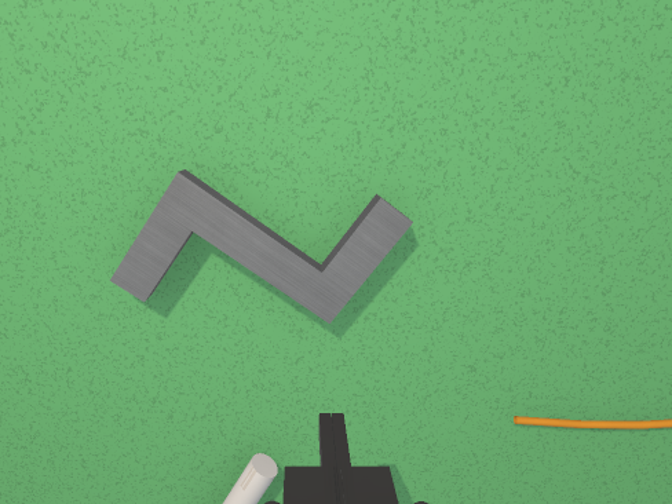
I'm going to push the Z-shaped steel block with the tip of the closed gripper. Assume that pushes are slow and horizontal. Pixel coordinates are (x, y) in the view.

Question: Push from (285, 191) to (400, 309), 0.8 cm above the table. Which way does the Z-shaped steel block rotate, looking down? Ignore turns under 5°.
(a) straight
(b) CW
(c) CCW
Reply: b
